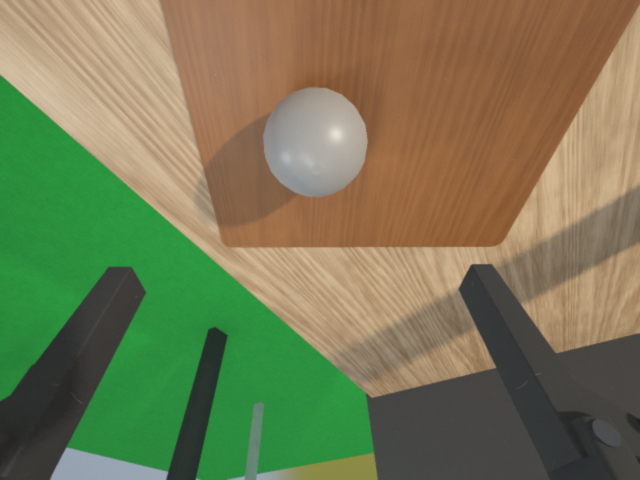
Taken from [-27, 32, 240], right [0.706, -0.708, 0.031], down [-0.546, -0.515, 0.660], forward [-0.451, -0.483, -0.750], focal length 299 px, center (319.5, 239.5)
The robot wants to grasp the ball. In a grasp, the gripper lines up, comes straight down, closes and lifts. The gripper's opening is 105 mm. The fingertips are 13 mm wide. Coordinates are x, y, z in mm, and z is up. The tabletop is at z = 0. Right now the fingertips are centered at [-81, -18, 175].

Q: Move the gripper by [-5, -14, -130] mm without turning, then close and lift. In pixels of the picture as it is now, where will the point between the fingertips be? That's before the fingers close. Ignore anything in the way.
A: [316, 147]

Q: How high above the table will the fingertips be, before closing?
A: 46 mm

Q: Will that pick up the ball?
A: Yes

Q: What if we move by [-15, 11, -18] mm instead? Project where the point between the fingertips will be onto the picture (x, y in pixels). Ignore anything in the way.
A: [257, 249]

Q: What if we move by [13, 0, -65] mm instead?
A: [324, 160]
